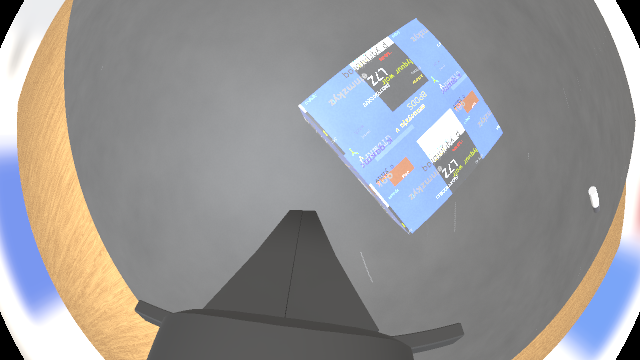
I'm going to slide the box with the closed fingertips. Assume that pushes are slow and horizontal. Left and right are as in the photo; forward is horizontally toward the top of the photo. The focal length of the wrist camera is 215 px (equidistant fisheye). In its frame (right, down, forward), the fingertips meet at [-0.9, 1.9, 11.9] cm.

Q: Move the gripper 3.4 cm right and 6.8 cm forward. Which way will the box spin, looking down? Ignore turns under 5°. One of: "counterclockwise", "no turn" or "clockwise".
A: clockwise

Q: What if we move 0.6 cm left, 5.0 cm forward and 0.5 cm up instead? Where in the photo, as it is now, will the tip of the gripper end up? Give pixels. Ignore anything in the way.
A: [289, 122]
